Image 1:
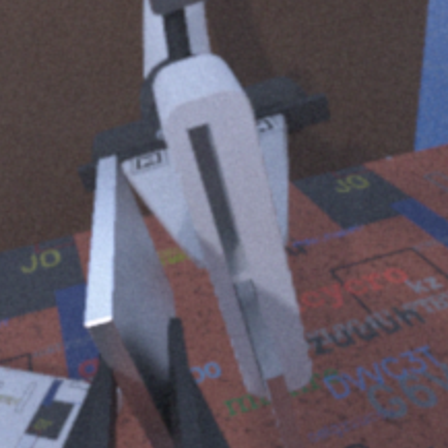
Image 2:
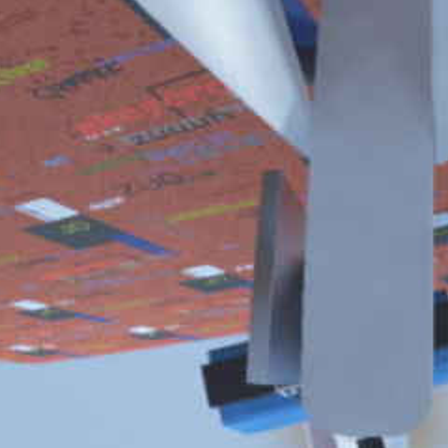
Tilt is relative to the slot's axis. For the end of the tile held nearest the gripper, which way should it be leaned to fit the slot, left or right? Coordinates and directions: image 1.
right

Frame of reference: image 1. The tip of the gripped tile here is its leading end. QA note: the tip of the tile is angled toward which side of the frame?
Right

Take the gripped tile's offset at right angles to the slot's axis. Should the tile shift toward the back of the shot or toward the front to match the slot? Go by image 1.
Toward the front

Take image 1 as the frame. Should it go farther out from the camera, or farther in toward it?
Farther in toward the camera, 2 mm.

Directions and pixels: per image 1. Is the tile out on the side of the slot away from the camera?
Yes

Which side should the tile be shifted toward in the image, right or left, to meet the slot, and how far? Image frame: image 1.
Right, 24 mm

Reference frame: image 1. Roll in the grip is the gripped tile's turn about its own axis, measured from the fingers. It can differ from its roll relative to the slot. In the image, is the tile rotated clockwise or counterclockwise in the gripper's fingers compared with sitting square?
counterclockwise

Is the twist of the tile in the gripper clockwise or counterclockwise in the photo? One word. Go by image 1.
counterclockwise

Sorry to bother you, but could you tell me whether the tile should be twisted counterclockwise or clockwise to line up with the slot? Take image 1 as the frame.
Clockwise

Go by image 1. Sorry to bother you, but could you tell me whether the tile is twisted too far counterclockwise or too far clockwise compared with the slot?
Counterclockwise

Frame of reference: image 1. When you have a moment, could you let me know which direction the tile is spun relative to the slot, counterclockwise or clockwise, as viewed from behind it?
Counterclockwise
